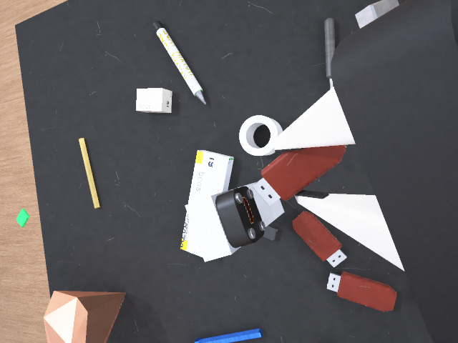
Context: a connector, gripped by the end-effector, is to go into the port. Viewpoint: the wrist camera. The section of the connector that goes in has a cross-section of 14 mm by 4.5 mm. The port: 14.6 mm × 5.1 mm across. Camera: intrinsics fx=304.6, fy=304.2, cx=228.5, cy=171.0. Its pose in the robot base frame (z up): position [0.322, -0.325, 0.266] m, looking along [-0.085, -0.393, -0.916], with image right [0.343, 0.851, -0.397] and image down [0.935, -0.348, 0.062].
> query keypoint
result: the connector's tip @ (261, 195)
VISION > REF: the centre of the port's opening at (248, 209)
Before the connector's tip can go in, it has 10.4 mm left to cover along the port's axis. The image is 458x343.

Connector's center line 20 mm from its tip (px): (289, 173)
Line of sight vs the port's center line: 68 deg
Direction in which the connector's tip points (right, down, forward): [-0.69, 0.60, 0.41]
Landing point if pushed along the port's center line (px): (245, 201)
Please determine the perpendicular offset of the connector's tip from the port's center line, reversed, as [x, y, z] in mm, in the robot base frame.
[5.3, 0.0, -0.2]
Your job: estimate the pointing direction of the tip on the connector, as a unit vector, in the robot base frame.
[0.29, -0.95, -0.07]
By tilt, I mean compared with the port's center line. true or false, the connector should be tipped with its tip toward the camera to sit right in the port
true
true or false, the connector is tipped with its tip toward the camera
false
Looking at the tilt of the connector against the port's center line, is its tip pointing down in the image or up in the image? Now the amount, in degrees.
Down, 17 deg
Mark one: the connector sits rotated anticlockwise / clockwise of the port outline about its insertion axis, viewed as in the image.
anticlockwise
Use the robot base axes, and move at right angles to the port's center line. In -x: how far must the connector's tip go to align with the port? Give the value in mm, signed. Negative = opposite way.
-5
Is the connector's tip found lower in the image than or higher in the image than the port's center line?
Higher
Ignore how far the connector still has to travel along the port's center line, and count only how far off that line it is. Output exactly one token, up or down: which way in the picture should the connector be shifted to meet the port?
down
